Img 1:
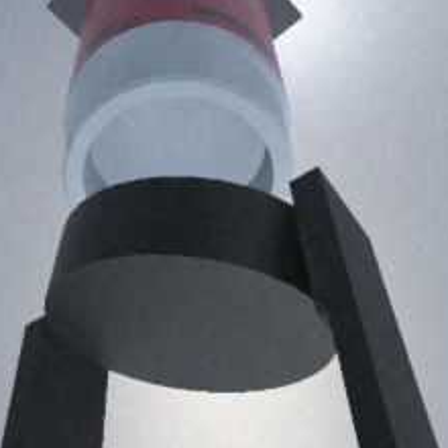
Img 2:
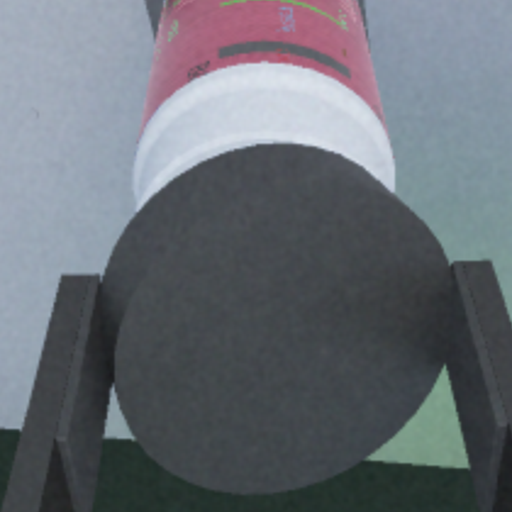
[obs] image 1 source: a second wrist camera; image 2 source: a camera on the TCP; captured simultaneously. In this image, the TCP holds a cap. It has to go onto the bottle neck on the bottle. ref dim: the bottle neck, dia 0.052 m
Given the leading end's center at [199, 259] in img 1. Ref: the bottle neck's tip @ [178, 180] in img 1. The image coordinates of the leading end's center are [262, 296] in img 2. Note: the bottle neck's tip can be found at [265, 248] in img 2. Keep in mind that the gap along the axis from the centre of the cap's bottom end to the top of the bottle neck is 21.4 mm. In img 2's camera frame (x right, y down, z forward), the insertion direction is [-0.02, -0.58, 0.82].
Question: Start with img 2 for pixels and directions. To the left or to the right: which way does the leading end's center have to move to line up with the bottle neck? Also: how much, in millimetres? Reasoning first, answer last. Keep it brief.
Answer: Leading end at [262, 296], bottle neck at [265, 248]
Gap along the axis ≈ 21.4 mm
Pushed straight on, it lands at [261, 222]
Its miss has a component of 3.8 px to the left
Scale that way ≈ 5.2 px/mm
Offset = 3.8 / 5.2 = 0.7 mm
Final answer: 0.7 mm right

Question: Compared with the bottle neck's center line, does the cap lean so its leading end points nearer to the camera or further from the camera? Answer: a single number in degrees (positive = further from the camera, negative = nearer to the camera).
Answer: +11

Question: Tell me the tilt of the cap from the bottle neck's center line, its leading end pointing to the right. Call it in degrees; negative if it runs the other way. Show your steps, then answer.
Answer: Leading end at [262, 296]
10 mm back along its center line: [280, 326]
If it were straight, that would be at [263, 337]
The difference has a component of 17.8 px to the right
At about 6.13 px/mm, that's 17.8 / 6.13 = 2.9 mm
Its tail end leans asin(2.9 / 10) = 17° that way, so its leading end points to the left
Final answer: -17

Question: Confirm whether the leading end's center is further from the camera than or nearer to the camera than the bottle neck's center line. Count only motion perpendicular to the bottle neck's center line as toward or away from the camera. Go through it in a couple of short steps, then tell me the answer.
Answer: Img 2: leading end at [262, 296], bottle neck at [265, 248]
Img 1: leading end at [199, 259], bottle neck at [178, 180]
Let g be the gap along the axis, d the offset away from img 2's camera, and s the offset to the right in img 2
s ≈ -0.7 mm
In img 2 it looks 8.4 mm out along the axis: 0.62 g + 0.78 d = 8.4
In img 1 it looks 16.2 mm out along the axis: 0.57 g - 0.69 d + 0.45 s = 16.2
Solving: g = 21.4 mm, d = -6.2 mm
Final answer: Nearer
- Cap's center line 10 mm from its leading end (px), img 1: [193, 302]
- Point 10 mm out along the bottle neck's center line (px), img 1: [178, 207]
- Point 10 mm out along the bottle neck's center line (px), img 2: [266, 281]
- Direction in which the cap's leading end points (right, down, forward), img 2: [-0.30, -0.39, 0.87]
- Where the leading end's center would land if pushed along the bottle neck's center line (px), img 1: [196, 198]

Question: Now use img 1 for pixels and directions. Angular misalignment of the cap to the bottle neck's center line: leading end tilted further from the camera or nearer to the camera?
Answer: Nearer

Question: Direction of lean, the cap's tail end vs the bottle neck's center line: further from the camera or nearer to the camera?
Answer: Further
